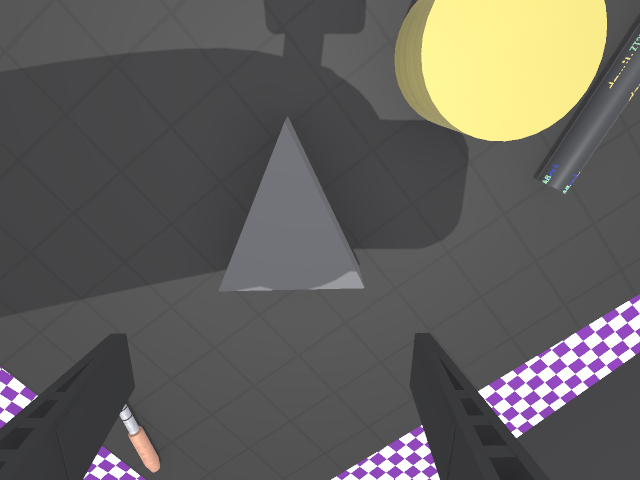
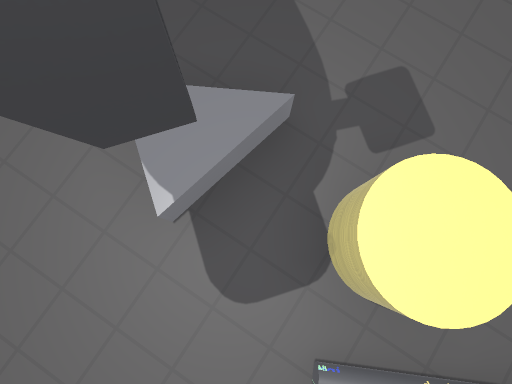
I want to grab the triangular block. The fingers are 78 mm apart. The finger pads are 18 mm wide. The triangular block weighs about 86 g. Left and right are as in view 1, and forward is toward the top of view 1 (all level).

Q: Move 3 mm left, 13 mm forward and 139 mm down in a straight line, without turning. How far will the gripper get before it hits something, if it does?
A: About 132 mm
